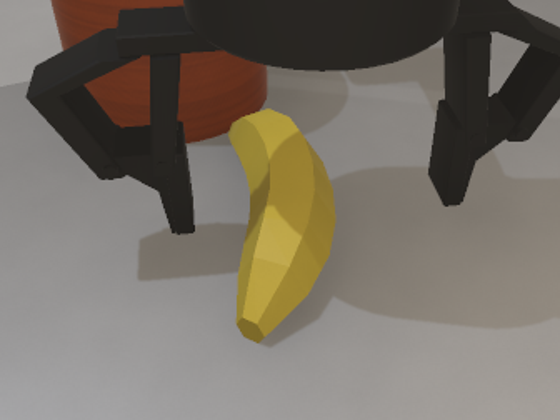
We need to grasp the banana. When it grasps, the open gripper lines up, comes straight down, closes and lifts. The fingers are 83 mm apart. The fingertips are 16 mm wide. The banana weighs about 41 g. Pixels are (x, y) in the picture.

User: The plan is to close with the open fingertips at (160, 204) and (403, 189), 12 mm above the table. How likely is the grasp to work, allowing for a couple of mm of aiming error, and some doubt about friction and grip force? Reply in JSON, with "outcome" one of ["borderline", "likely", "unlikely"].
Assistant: {"outcome": "borderline"}
